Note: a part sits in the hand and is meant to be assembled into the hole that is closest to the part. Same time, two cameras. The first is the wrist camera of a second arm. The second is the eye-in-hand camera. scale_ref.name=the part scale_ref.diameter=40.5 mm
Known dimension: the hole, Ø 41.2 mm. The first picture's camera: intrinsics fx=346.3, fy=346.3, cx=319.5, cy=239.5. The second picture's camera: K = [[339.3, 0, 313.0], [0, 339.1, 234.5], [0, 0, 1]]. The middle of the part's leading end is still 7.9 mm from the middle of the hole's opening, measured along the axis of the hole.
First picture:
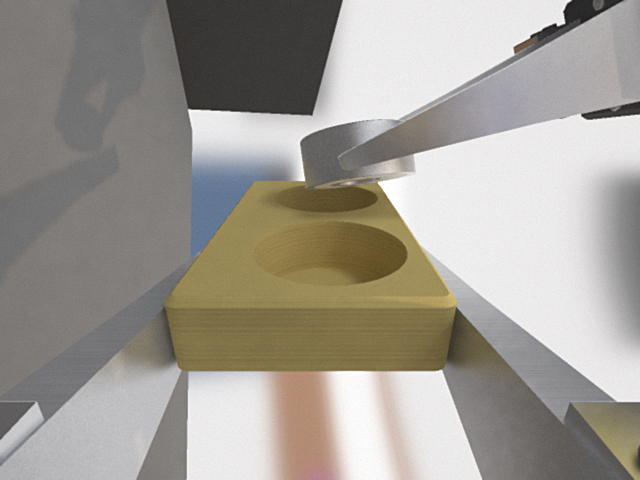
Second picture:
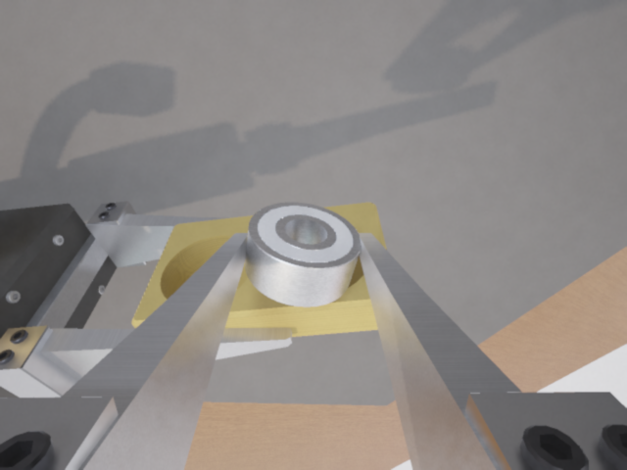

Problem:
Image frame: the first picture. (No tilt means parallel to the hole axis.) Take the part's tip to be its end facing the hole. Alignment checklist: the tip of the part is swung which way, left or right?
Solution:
right

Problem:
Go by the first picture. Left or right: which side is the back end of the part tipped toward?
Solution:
Left

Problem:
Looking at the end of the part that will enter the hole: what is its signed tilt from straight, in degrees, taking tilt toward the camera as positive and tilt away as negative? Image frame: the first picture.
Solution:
18.2°

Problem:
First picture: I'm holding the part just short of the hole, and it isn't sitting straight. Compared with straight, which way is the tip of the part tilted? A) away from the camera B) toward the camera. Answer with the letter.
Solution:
B

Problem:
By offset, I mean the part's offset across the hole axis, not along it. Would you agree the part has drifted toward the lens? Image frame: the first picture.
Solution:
Yes

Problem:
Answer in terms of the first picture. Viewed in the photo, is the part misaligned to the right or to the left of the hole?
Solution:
Right

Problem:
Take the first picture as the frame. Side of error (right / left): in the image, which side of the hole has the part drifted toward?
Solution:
Right
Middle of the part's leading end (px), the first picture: x=359, y=181
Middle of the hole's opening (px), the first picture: x=326, y=196
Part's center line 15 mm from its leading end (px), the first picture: x=354, y=140
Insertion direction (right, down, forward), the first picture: [0.00, 0.92, 0.39]
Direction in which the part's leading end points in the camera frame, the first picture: [0.13, 0.99, 0.07]
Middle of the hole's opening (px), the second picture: x=321, y=256
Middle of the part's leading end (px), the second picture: x=298, y=267
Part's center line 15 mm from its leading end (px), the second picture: x=305, y=235
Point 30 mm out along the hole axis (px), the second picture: x=311, y=199
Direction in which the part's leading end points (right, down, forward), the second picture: [-0.19, 0.81, 0.56]
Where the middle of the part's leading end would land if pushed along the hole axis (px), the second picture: x=301, y=280
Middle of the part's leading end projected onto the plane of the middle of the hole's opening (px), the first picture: x=358, y=202

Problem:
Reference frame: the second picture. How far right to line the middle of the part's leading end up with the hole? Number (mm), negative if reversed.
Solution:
+10

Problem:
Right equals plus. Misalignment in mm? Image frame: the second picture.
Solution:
-10 mm
